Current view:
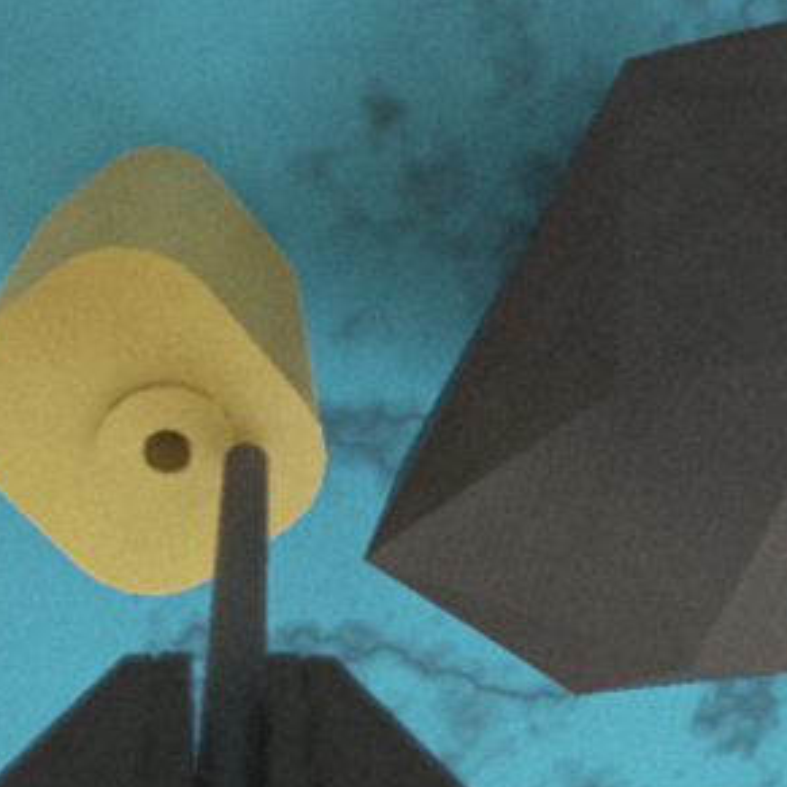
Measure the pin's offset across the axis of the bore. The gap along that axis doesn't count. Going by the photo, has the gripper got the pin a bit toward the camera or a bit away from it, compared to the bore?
A bit away from the camera, 1 mm.

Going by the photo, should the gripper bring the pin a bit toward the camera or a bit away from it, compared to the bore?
A bit toward the camera, 1 mm.

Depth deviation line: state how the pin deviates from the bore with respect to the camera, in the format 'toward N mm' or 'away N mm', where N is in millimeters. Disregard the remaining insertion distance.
away 1 mm

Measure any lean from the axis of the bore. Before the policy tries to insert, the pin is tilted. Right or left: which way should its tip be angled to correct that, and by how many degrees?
Left, 2 degrees

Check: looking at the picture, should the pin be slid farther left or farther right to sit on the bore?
Farther left

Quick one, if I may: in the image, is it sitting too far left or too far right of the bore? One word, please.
right

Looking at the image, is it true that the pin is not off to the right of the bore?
No
